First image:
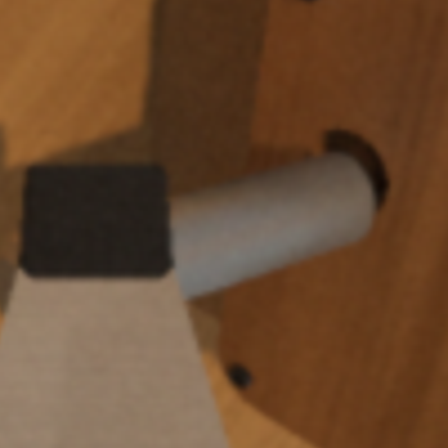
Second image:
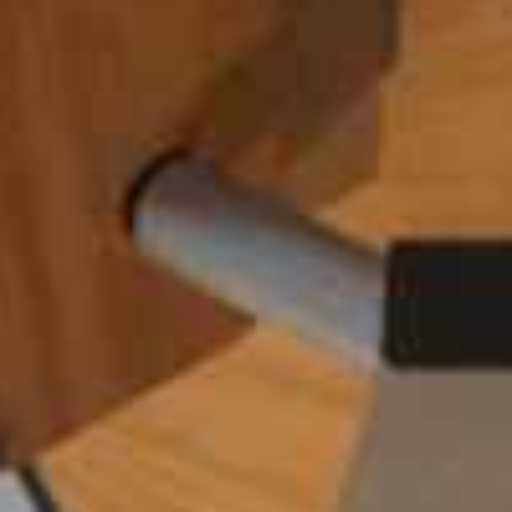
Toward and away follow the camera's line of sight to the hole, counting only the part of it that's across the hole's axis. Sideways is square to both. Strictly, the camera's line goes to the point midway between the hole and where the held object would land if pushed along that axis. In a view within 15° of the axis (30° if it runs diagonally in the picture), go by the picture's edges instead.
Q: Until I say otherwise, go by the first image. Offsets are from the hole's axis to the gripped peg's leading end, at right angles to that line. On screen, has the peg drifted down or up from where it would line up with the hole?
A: Down

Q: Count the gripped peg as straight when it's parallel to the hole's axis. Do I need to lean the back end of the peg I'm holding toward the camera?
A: Yes.

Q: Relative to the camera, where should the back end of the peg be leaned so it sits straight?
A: Toward the camera

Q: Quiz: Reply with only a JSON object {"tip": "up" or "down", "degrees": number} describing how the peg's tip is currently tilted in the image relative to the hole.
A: {"tip": "down", "degrees": 16}

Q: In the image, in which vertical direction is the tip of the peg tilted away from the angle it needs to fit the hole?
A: Down
